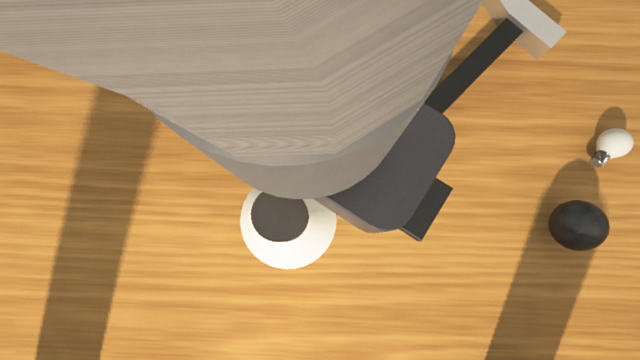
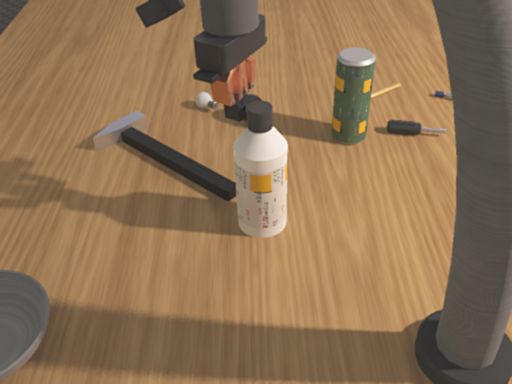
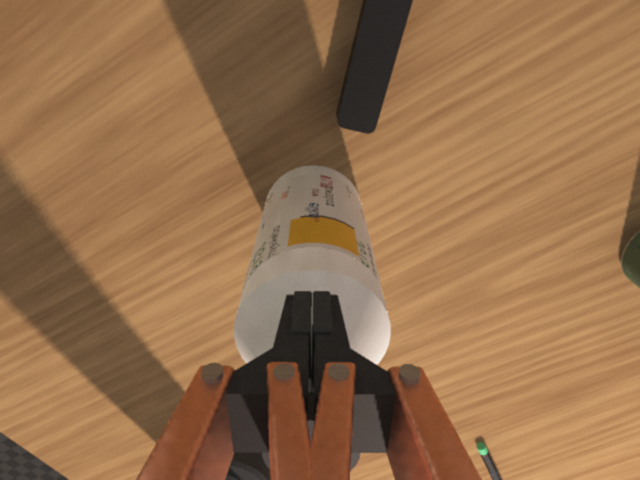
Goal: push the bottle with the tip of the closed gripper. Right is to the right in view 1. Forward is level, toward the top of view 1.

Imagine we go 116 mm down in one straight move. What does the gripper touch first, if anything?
The bottle
